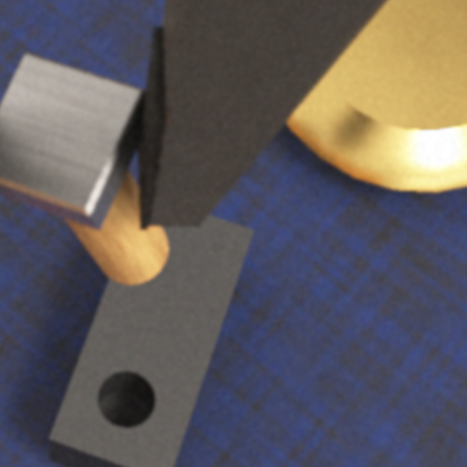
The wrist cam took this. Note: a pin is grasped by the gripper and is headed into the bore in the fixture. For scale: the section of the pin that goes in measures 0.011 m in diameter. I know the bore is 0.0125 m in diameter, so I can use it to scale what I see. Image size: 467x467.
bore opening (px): (126, 399)
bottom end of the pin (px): (132, 250)
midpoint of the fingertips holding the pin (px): (62, 190)
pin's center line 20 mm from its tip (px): (103, 204)
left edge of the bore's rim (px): (97, 399)
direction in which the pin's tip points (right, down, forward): [0.25, 0.33, 0.91]
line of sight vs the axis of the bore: 14°
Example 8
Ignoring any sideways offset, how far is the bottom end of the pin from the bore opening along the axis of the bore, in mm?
Unclear from nearly end-on: probably 68 to 98 mm. A look from the side would help.
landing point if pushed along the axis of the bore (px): (112, 395)
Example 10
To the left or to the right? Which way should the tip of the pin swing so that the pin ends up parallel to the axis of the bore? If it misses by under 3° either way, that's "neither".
left
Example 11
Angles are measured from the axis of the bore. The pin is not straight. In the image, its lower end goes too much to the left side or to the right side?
right
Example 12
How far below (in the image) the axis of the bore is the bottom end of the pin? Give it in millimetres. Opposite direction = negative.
-0.9
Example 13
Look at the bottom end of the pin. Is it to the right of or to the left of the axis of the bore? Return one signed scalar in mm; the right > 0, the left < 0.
-3.0
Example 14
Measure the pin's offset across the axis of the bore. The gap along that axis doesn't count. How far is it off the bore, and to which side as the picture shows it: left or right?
3.0 mm to the left
